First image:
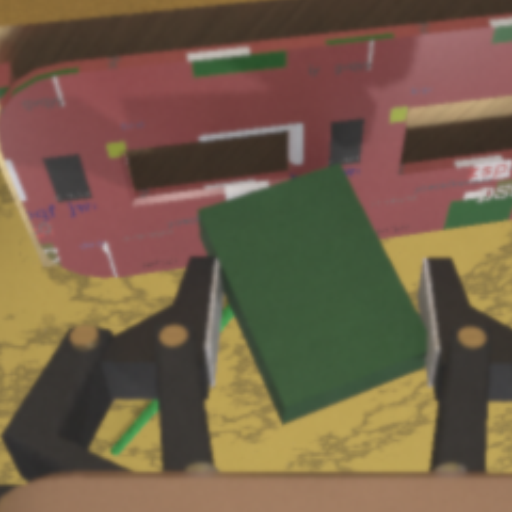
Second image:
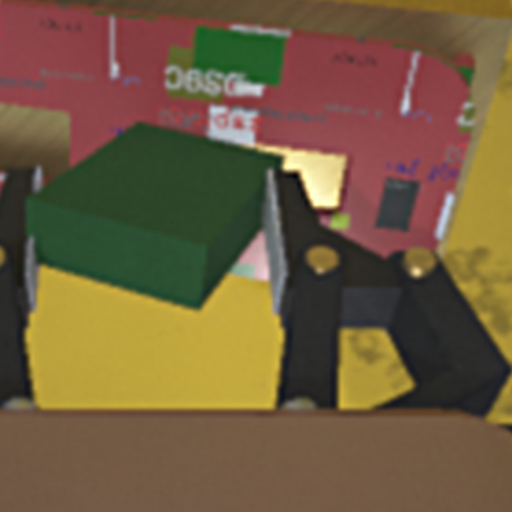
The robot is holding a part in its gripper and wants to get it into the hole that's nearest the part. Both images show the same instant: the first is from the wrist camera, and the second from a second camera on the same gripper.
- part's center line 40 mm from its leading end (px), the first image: [352, 374]
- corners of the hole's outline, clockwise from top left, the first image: [124, 154], [291, 133], [291, 181], [136, 202]
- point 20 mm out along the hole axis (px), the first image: [227, 246]
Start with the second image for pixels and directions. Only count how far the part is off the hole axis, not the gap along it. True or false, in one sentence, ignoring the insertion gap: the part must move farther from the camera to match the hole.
True, it must move farther from the camera.
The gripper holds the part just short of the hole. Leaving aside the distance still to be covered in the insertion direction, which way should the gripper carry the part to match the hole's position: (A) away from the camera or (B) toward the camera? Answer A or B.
A
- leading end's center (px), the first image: [269, 201]
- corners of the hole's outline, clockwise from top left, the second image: [183, 138], [346, 159], [335, 215], [180, 194]
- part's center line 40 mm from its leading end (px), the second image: [119, 247]
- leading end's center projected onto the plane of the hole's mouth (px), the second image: [211, 149]
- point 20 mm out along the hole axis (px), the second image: [249, 235]
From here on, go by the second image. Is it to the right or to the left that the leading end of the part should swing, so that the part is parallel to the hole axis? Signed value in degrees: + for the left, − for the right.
+14
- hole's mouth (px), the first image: [211, 168]
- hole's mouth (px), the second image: [260, 177]
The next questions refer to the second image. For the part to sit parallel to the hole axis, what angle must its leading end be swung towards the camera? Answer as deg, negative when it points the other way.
+9
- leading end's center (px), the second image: [206, 165]
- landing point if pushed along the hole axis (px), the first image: [264, 179]
